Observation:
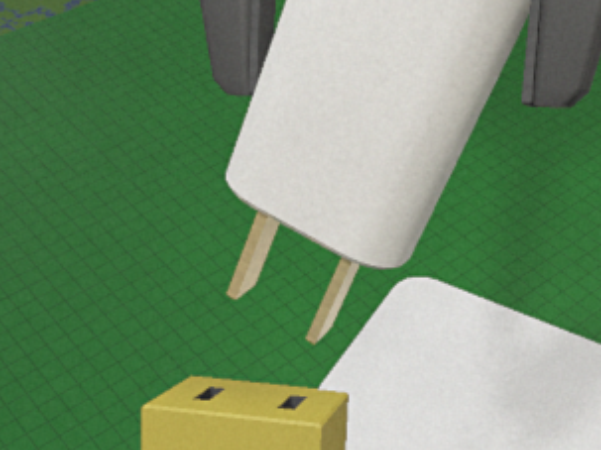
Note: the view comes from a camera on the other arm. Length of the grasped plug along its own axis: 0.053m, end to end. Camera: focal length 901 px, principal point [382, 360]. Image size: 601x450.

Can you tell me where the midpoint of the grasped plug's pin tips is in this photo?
[278, 313]
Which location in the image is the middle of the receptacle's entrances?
[250, 397]
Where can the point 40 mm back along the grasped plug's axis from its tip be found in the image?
[391, 44]
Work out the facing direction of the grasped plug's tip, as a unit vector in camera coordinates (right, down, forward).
[-0.39, 0.78, 0.49]
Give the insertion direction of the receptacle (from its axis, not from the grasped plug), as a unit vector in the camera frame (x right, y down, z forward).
[-0.06, 0.97, 0.23]
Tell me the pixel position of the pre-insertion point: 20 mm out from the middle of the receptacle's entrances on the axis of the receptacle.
[254, 262]
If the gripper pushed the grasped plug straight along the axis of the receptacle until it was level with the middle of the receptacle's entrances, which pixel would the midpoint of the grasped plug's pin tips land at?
[275, 403]
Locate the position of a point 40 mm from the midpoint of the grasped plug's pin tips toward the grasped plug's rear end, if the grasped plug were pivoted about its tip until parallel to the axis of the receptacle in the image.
[288, 13]
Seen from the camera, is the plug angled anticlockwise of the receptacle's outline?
No
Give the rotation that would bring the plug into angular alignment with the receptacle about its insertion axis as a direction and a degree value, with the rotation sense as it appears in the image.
anticlockwise 4 deg
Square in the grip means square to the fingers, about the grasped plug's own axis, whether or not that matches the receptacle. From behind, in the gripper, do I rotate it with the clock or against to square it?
with
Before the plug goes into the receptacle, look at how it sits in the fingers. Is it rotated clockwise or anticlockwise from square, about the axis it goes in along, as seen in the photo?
It's rotated anticlockwise from square.
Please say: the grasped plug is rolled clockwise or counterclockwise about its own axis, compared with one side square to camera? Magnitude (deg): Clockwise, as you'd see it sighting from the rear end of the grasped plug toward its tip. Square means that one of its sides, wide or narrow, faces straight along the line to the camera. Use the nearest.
clockwise, 13 deg
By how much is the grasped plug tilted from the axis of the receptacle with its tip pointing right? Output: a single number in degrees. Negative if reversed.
-18
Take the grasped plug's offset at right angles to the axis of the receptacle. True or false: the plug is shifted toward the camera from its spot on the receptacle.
True
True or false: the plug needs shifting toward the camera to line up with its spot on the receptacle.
False
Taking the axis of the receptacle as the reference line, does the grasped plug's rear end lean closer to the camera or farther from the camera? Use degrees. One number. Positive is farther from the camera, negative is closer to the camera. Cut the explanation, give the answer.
-21
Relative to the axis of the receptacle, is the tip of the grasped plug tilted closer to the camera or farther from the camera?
farther
